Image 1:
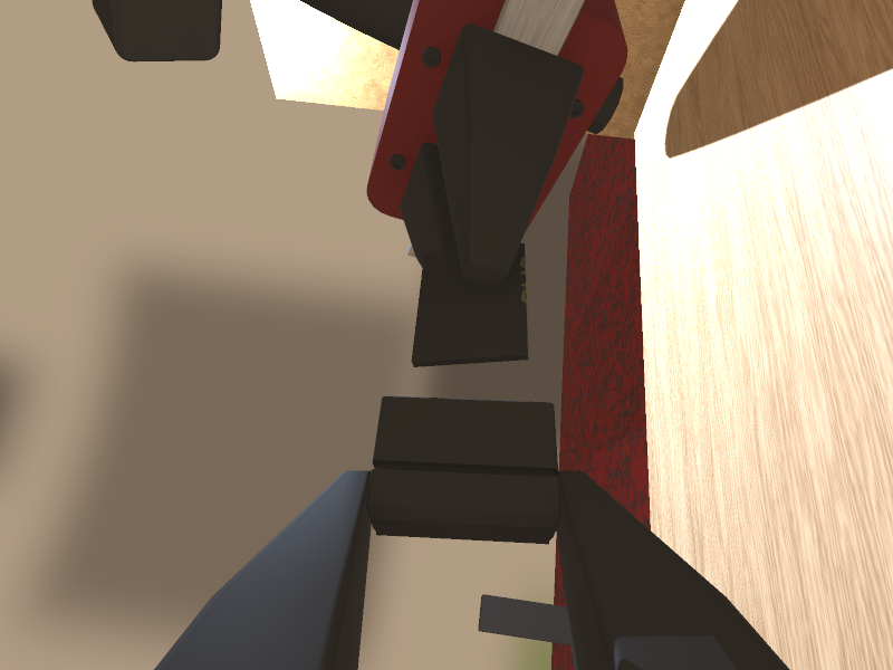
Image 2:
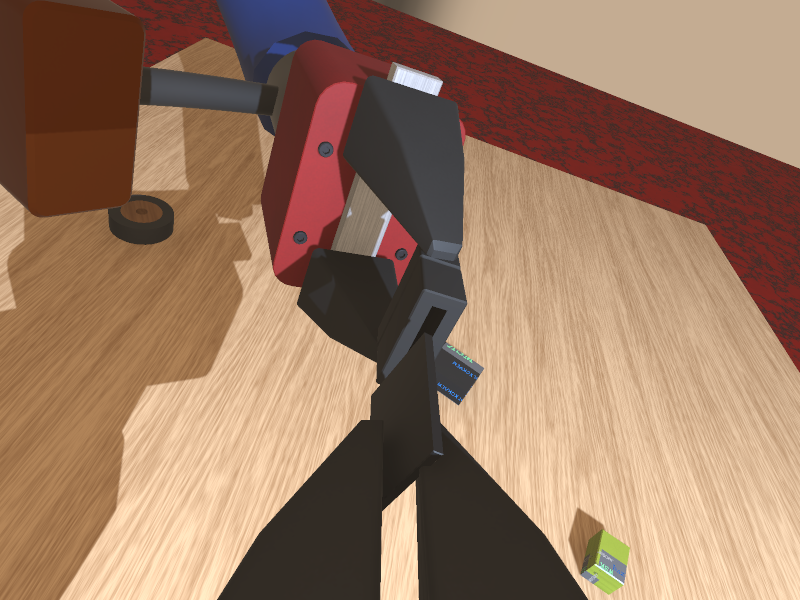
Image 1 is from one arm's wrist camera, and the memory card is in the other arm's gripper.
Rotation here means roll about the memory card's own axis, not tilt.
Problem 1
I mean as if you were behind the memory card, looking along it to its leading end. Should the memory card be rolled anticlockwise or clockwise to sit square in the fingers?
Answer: Anticlockwise
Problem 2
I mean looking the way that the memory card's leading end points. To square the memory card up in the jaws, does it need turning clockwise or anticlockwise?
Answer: Anticlockwise
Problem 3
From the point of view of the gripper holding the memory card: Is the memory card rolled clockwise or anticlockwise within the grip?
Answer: Clockwise
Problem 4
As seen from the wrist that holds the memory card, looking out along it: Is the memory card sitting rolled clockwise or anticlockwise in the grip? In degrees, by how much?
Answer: 30.1 degrees clockwise
